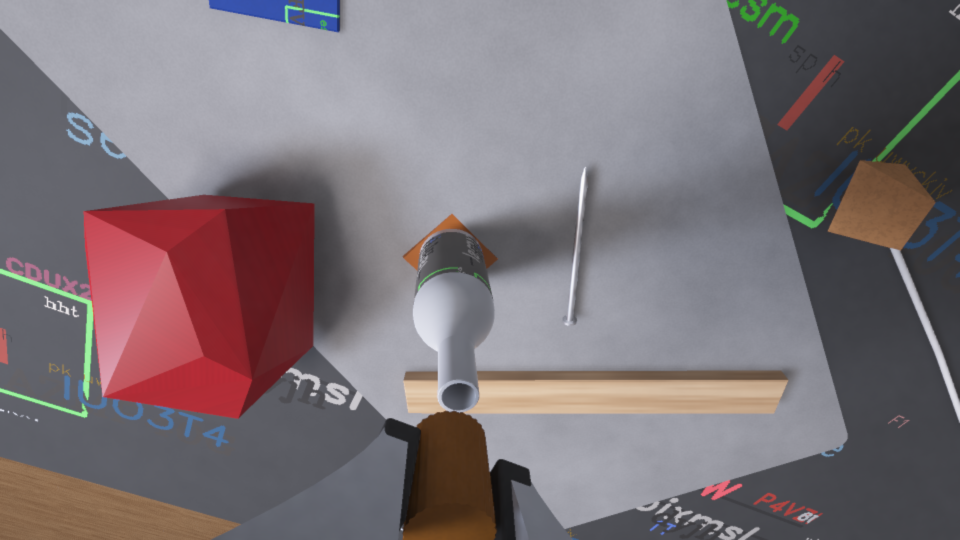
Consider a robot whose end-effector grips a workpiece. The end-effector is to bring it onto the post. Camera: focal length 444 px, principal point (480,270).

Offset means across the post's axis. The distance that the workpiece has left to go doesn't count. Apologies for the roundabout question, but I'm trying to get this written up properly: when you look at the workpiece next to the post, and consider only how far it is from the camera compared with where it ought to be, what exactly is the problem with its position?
It's too far from the camera
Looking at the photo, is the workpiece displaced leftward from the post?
Yes
